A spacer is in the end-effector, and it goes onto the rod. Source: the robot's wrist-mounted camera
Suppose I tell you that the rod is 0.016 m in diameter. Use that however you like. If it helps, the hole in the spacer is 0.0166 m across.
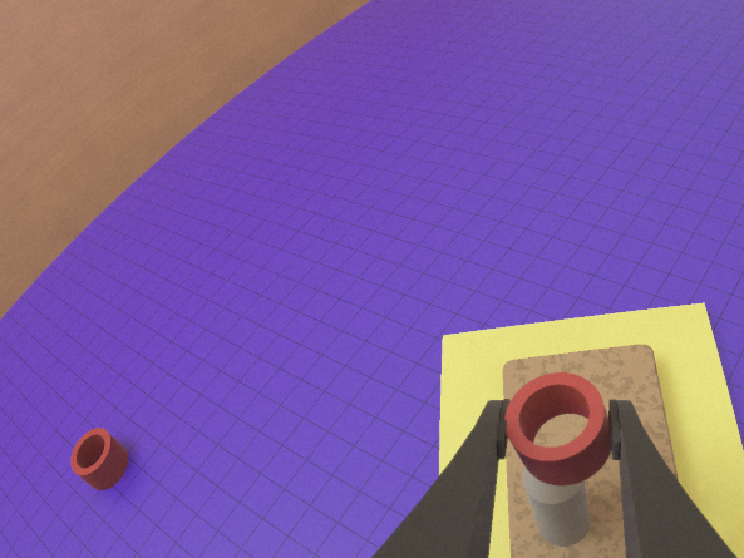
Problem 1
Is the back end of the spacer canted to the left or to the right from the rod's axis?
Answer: left

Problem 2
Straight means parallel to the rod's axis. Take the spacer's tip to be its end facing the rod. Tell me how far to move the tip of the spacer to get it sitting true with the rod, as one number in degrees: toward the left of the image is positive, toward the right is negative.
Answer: 7°

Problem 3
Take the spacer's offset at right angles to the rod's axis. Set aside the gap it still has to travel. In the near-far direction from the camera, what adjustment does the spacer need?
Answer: Move it nearer the camera.

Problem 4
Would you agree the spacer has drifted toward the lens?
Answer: No

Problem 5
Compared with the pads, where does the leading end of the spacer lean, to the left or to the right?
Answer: right

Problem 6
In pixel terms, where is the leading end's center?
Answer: (566, 442)

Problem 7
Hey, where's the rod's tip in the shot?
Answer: (552, 476)

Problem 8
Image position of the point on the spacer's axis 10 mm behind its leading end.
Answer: (557, 423)

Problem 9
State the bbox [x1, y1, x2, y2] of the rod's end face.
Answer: [523, 450, 583, 503]

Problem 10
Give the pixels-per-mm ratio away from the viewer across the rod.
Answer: 3.3

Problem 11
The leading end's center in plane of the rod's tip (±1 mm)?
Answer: no

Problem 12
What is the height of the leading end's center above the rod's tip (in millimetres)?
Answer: 14

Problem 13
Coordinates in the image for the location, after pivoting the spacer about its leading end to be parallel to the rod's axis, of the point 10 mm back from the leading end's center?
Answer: (562, 421)

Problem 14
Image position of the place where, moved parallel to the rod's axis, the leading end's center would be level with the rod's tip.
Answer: (571, 470)

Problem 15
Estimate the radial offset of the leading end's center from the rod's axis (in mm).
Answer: 5
